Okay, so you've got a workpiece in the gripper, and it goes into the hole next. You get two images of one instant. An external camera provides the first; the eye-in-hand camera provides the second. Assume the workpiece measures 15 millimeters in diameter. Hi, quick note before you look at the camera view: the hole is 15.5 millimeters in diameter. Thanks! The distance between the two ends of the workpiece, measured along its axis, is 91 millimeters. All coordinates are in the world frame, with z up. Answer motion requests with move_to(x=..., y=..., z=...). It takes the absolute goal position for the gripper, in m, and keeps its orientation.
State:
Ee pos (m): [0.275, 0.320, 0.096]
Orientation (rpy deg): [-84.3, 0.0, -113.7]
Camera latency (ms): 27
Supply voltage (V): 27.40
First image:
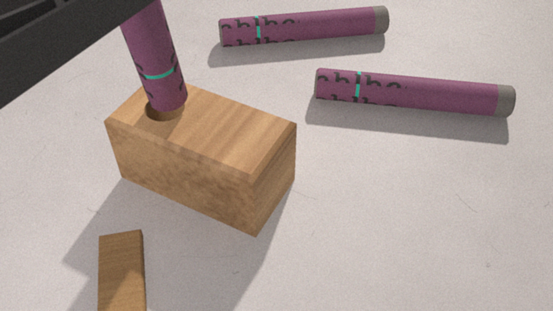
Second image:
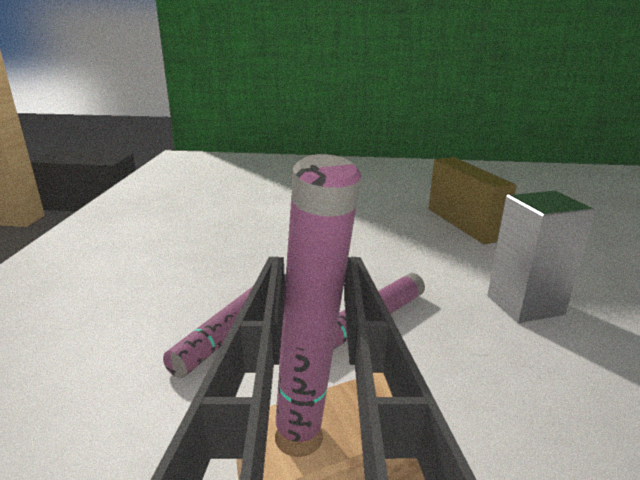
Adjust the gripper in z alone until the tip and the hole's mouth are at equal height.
move_to(x=0.275, y=0.320, z=0.093)

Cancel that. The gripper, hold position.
move_to(x=0.275, y=0.320, z=0.096)
